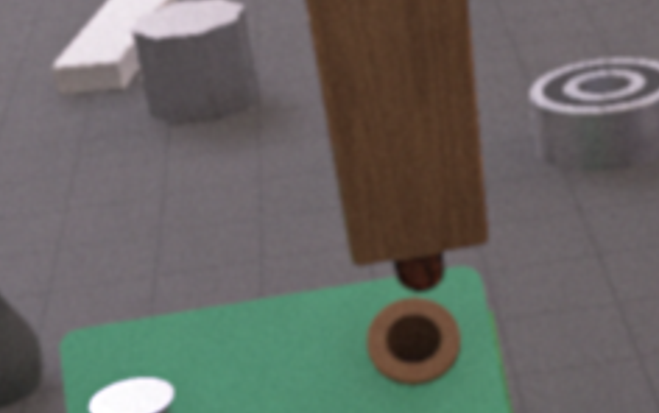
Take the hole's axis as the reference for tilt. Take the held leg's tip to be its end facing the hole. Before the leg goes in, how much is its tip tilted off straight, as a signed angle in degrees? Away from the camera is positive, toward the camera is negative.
-3°
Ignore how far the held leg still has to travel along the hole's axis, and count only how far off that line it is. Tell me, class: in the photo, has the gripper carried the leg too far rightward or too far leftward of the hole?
It has carried it too far rightward.
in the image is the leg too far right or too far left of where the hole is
too far right
